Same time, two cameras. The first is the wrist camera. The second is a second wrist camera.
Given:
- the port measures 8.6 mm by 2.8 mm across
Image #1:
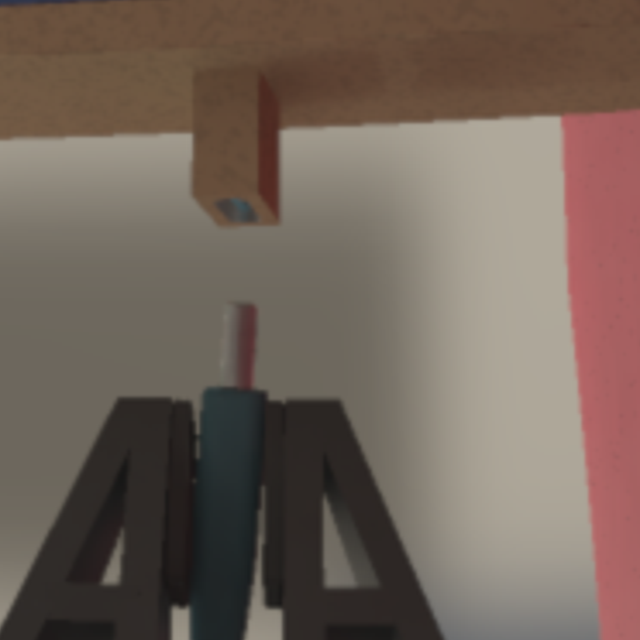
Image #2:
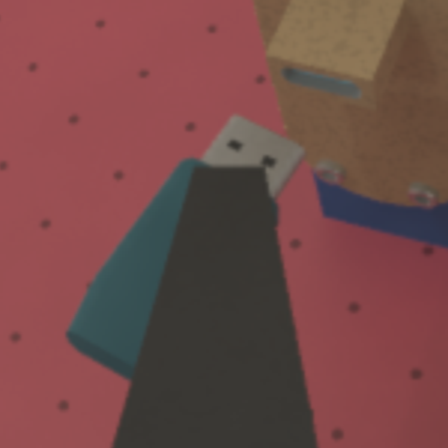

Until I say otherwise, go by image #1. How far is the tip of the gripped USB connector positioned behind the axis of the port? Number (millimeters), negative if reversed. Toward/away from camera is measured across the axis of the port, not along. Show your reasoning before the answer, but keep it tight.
Image #1: tip at (242, 304), port at (237, 211)
Image #2: tip at (269, 135), port at (320, 82)
Let g be the gap along the axis, d the offset away from image #1's camera, and s the offset to the right in image #1
s ≈ 0.5 mm
In image #1 it looks 7.6 mm out along the axis: 0.97 g + 0.23 d = 7.6
In image #2 it looks -2.5 mm across the axis (right is positive): -0.99 d + 0.15 s = -2.5
Solving: g = 7.2 mm, d = 2.6 mm
So: 2.6
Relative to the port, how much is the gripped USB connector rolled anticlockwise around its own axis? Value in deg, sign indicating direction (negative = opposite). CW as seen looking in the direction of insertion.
-8
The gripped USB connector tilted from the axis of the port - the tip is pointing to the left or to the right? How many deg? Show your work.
Tip at (242, 304)
20 mm back along its center line: (225, 546)
If it were straight, that would be at (241, 548)
The difference has a component of 16.7 px to the left
At about 12.58 px/mm, that's 16.7 / 12.58 = 1.3 mm
Its rear end leans asin(1.3 / 20) = 4° that way, so its tip points to the right
So: Right, 4°
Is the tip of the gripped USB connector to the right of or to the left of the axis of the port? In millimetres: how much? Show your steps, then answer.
Tip at (242, 304), port at (237, 211)
Gap along the axis ≈ 7.2 mm
Pushed straight in, it lands at (243, 218)
Its miss has a component of 5.7 px to the right
Scale that way ≈ 12.28 px/mm
Offset = 5.7 / 12.28 = 0.5 mm
So: Right, 0.5 mm
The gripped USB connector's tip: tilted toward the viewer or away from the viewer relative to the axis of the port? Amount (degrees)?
Toward, 8°
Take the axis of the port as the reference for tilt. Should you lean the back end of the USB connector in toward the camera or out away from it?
toward
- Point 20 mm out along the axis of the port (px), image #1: (236, 457)
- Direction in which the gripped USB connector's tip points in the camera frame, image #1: [0.07, -0.97, 0.24]
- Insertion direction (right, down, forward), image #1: [0.00, -0.93, 0.38]
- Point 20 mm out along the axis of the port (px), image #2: (244, 255)
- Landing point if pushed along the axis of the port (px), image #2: (296, 76)
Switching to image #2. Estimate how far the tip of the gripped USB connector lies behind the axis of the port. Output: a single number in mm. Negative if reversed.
0.9
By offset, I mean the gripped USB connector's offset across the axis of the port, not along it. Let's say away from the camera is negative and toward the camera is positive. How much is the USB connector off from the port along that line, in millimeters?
-0.9 mm
